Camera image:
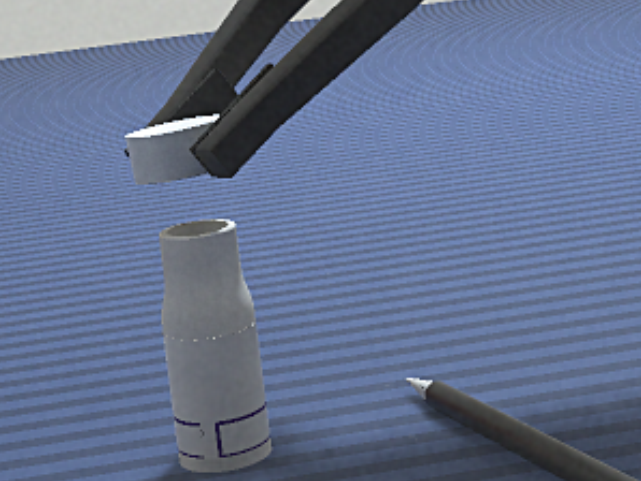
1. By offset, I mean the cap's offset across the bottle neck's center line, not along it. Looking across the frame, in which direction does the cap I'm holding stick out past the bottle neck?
To the left.

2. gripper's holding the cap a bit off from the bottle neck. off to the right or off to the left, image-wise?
to the left

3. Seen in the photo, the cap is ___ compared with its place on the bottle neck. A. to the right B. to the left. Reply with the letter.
B

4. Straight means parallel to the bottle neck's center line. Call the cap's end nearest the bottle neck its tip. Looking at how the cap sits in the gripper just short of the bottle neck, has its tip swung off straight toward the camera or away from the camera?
Its tip has swung 2° toward the camera.

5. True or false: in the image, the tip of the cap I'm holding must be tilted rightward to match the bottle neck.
False

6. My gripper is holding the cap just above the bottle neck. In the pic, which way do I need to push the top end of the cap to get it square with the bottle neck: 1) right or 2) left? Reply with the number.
1

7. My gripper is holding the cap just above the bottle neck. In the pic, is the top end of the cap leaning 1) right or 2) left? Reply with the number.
2
